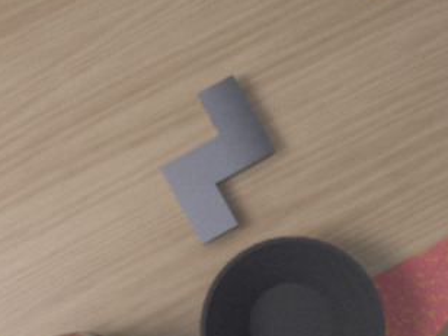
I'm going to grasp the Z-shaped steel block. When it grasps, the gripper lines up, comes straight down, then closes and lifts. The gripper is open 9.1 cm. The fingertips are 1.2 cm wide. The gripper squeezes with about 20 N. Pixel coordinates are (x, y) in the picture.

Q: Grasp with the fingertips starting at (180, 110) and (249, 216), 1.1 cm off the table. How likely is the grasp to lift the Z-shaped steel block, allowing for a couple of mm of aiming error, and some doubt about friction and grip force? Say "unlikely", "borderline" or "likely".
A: likely
